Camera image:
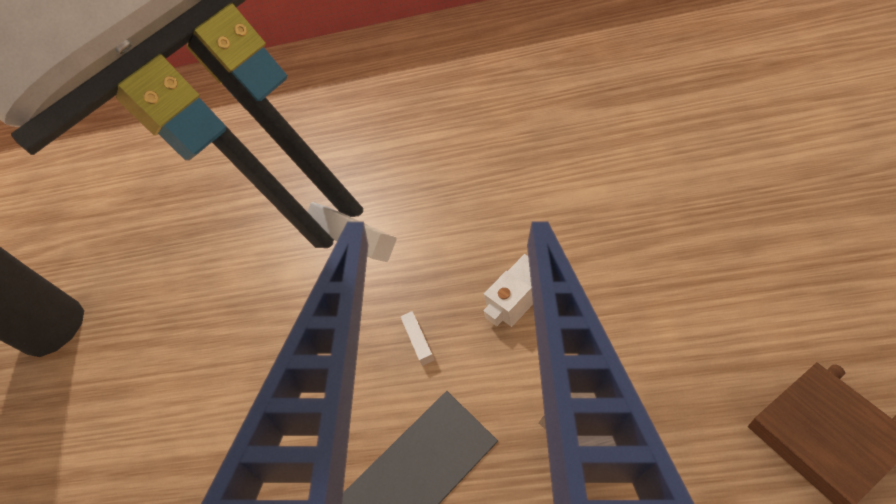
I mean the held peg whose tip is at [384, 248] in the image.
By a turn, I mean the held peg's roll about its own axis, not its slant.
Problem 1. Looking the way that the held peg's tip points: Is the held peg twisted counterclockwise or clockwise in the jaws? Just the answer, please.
Clockwise
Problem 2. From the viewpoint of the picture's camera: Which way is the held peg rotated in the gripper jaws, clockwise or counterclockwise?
Counterclockwise
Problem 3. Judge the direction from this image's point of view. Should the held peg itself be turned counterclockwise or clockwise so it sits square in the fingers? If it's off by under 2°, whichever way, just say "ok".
Clockwise
